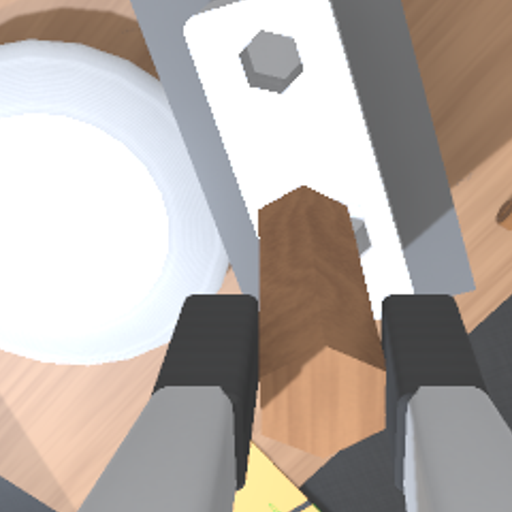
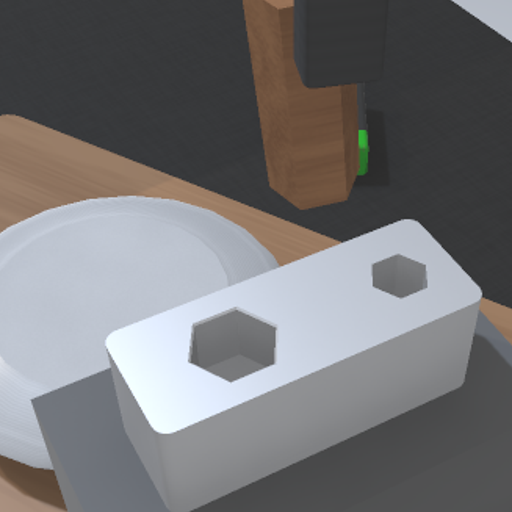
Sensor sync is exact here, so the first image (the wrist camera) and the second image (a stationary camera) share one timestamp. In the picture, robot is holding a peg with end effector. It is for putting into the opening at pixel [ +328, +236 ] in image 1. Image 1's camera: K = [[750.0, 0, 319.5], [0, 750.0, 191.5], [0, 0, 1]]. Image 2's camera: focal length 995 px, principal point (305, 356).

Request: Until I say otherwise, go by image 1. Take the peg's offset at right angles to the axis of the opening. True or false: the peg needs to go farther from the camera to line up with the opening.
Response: True
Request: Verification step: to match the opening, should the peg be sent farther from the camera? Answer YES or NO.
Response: YES
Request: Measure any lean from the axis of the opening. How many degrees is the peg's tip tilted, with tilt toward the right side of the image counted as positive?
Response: -4.4°
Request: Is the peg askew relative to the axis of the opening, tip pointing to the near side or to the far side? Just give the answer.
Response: near side
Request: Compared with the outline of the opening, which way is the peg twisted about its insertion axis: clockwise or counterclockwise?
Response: It's twisted clockwise.
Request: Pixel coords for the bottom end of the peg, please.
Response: (303, 230)
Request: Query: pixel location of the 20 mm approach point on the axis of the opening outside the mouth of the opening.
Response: (329, 276)
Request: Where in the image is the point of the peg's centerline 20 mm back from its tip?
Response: (311, 294)
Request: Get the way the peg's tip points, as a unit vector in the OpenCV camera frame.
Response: [-0.08, -0.44, 0.90]
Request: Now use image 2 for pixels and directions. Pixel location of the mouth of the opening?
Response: (233, 343)
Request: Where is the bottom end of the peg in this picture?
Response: (314, 176)
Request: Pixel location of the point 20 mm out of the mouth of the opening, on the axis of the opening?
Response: (229, 277)
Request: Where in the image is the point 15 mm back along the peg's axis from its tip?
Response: (309, 116)
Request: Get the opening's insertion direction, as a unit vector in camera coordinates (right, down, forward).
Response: [-0.01, 0.64, 0.77]
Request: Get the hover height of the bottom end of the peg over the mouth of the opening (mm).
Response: 38.4 mm
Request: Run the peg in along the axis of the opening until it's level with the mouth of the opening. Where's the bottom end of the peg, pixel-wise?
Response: (312, 313)
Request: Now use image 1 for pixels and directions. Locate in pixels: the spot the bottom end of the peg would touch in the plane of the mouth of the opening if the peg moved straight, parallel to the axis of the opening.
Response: (307, 161)
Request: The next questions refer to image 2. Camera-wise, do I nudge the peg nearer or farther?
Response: nearer
